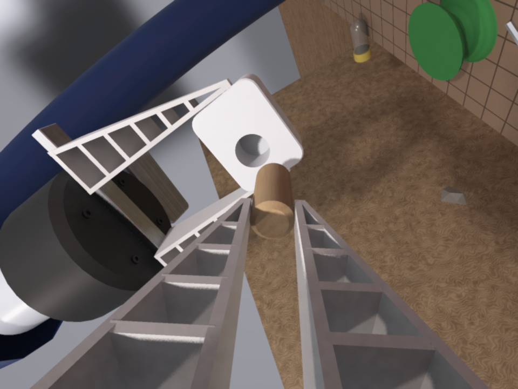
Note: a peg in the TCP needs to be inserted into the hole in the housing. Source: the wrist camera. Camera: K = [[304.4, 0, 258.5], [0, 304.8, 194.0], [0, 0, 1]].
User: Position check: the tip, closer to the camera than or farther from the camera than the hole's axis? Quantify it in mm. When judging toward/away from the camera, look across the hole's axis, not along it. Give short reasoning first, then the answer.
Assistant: Tip at (273, 177), hole at (252, 151)
Gap along the axis ≈ 14.1 mm
Pushed straight in, it lands at (273, 165)
Its miss has a component of 11.6 px farther from the camera
Scale that way ≈ 2.01 px/mm
Offset = 11.6 / 2.01 = 5.8 mm
Final answer: 5.8 mm farther
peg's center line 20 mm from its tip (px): (272, 198)
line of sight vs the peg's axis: 23 deg
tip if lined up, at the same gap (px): (250, 161)
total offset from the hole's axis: 12.3 mm
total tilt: 0 deg
